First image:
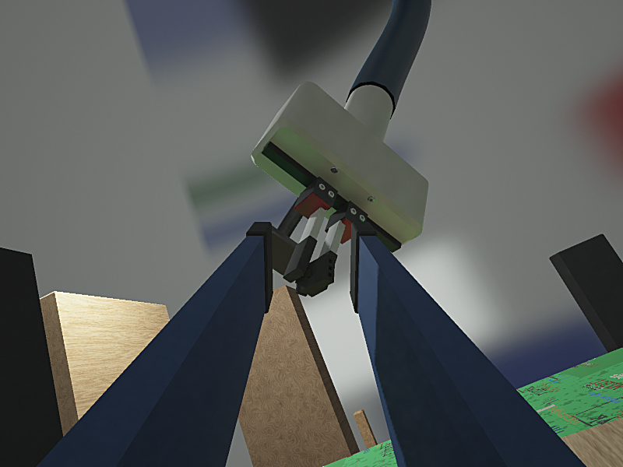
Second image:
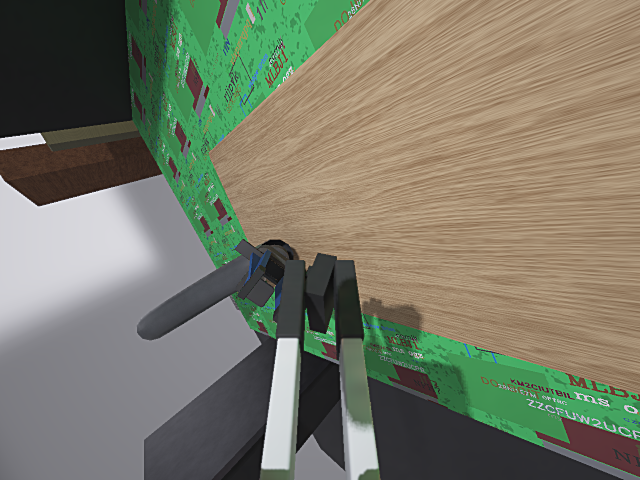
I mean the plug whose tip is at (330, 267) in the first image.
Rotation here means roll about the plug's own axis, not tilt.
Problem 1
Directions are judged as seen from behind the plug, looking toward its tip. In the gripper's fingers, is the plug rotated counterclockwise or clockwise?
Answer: clockwise
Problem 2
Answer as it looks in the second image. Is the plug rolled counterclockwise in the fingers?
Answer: no
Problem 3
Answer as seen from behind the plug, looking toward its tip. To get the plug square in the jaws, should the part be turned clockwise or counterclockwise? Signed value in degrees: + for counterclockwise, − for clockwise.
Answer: +17
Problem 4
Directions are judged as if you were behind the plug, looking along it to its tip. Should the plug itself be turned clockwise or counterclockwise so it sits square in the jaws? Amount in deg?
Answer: 17° counterclockwise
